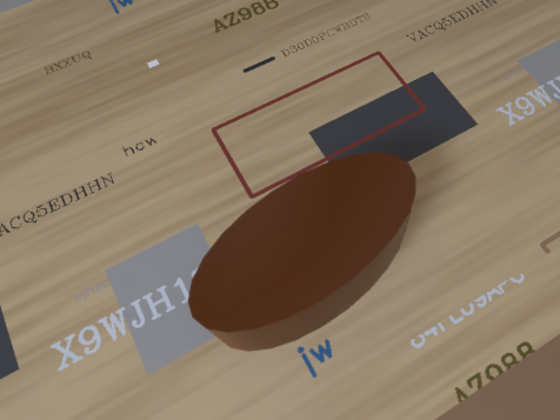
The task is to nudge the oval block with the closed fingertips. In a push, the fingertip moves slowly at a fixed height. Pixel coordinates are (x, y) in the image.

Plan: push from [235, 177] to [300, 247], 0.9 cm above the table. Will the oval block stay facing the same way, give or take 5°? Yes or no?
Yes
